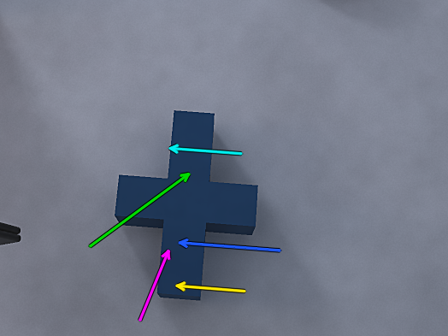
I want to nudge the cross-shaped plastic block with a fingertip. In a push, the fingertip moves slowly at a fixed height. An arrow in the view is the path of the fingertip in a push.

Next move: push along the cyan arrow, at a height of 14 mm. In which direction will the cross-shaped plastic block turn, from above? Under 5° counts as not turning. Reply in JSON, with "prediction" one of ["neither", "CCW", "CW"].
{"prediction": "CCW"}
